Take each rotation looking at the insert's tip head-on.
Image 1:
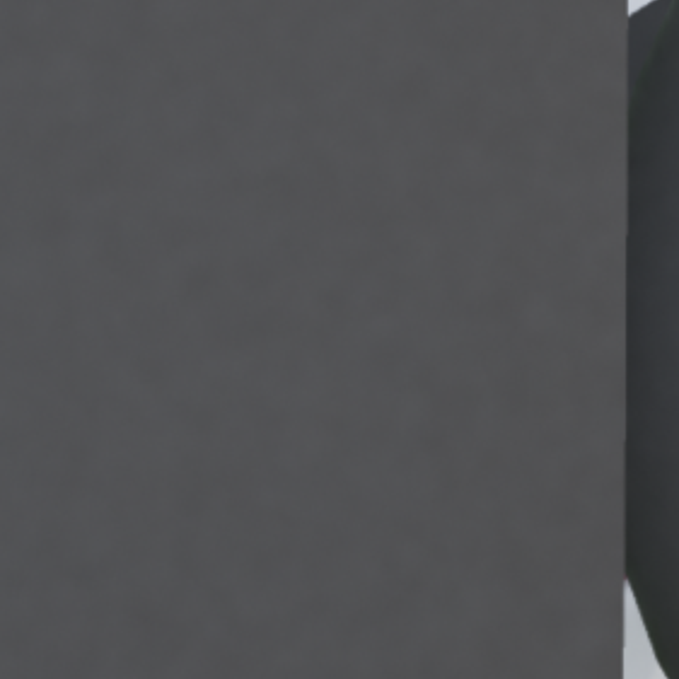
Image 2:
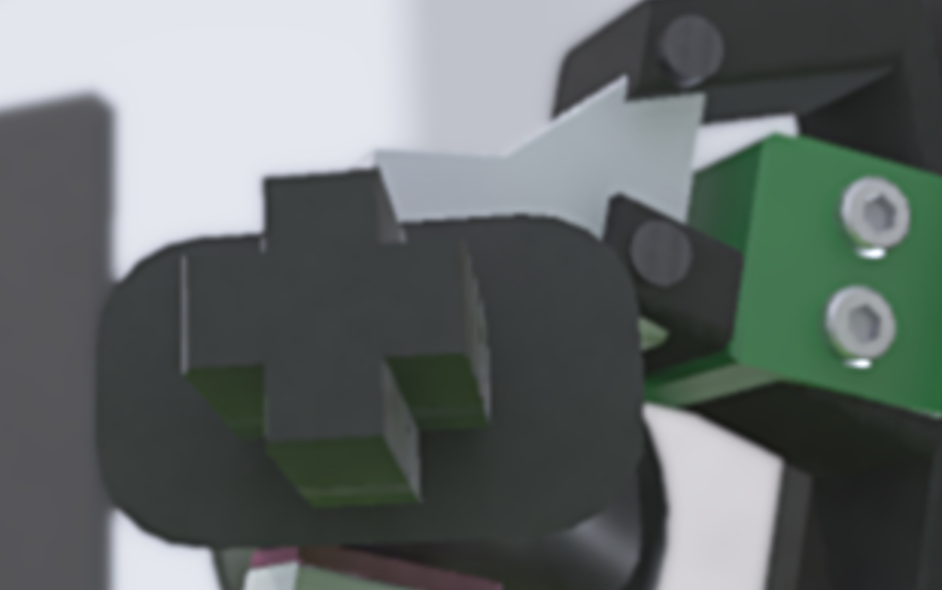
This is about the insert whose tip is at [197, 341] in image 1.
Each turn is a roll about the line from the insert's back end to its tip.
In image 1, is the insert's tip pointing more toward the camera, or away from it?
Away
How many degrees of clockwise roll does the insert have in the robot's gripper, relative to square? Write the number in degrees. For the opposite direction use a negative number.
-12
